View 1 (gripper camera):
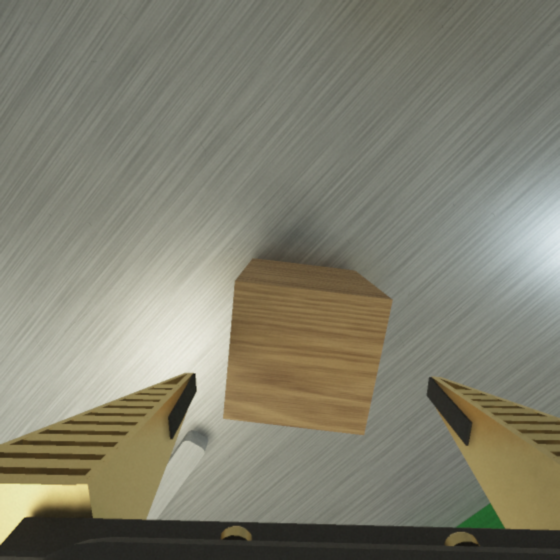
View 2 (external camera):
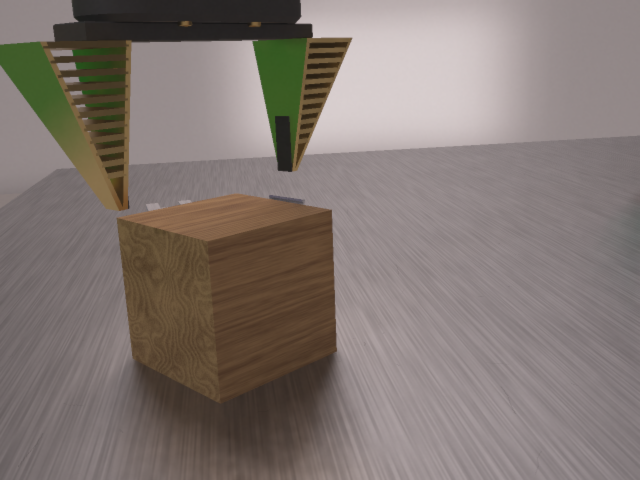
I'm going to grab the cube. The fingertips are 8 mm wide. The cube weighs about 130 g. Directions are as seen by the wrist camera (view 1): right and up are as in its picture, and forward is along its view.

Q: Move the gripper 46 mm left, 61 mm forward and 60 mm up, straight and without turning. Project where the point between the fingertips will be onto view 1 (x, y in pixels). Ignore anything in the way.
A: [219, 241]

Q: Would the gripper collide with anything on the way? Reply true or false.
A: true

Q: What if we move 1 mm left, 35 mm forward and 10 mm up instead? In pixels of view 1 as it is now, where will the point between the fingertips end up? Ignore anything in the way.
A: [300, 336]

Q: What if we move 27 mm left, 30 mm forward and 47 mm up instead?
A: [246, 259]

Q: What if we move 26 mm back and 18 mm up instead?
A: [321, 352]
